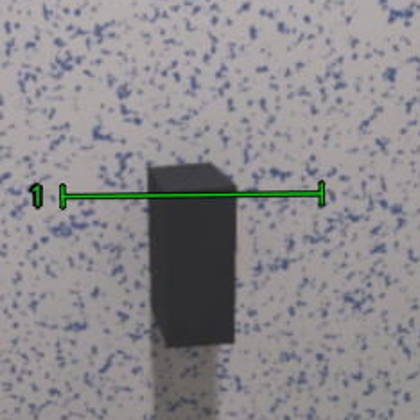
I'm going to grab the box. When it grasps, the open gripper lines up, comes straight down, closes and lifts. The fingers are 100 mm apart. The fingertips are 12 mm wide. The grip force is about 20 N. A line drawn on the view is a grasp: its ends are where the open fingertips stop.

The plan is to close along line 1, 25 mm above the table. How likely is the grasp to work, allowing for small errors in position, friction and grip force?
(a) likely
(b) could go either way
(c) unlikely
a
